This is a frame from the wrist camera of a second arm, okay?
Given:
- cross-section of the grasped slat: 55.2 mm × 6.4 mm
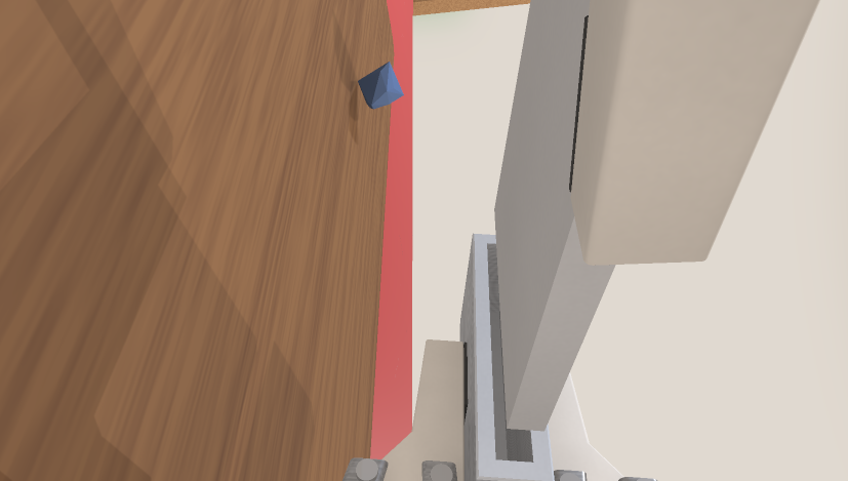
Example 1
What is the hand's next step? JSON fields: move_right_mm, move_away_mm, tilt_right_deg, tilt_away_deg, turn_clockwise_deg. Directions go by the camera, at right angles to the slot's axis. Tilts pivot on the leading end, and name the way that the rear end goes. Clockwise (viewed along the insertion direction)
{"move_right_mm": 0.0, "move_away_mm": 0.0, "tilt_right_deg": 0, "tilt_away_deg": 0, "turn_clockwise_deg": 0}

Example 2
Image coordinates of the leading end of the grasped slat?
(514, 301)

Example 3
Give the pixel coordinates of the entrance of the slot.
(506, 335)

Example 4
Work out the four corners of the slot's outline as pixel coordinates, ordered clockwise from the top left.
(487, 243), (514, 245), (533, 462), (495, 459)

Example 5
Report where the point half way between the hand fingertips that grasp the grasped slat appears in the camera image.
(580, 53)

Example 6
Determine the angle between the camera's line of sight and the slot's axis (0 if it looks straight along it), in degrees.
35.9

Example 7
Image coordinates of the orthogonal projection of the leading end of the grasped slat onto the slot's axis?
(514, 301)

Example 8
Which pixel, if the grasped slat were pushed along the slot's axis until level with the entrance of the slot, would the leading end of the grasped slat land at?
(506, 335)
